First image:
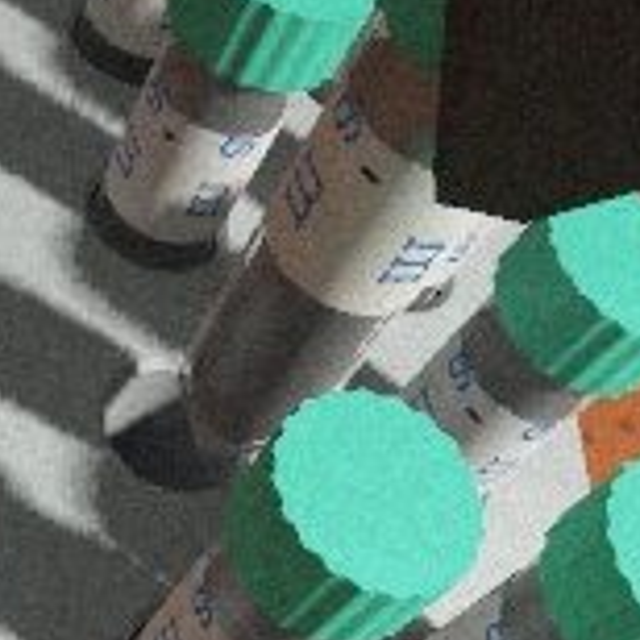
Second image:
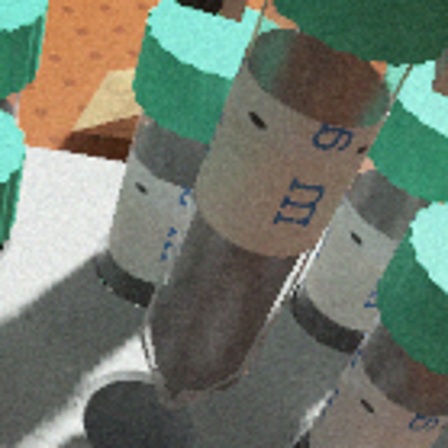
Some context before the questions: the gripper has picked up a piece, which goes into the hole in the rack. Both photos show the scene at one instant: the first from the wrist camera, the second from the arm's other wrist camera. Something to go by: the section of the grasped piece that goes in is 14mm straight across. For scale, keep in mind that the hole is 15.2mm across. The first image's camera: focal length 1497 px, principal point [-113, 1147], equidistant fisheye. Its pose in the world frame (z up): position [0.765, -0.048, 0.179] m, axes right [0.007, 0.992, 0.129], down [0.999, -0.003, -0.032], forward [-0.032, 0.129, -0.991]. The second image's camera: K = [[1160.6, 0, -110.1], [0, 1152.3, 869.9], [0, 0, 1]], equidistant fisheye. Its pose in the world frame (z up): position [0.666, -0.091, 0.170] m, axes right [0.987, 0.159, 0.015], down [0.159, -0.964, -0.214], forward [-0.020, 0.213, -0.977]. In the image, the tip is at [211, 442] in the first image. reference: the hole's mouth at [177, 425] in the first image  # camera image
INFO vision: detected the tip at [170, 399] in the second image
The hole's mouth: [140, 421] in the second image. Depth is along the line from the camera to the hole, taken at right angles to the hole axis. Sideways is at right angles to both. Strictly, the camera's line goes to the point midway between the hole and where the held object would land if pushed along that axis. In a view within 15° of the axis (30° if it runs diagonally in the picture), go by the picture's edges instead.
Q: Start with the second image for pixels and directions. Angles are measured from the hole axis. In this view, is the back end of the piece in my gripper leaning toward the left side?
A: No
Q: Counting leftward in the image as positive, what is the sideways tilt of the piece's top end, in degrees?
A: -2.0°
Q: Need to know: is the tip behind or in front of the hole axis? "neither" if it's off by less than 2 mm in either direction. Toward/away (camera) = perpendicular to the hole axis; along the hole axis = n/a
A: behind
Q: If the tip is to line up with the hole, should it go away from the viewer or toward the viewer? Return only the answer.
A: toward
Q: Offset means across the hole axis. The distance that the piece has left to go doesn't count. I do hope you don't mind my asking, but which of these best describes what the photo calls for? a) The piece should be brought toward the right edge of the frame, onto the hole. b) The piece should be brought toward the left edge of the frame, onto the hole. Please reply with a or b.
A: b
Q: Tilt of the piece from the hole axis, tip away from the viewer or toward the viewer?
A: away
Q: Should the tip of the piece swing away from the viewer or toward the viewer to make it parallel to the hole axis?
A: toward
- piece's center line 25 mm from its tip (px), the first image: [291, 323]
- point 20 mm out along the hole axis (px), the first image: [241, 328]
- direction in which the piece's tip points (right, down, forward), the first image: [-0.09, 0.00, 1.00]
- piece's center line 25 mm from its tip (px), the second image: [224, 283]
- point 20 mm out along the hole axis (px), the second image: [174, 327]
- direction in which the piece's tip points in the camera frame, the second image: [-0.04, 0.17, 0.98]
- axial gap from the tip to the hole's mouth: 3 mm
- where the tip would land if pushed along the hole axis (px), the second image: [166, 410]
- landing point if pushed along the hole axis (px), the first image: [202, 454]
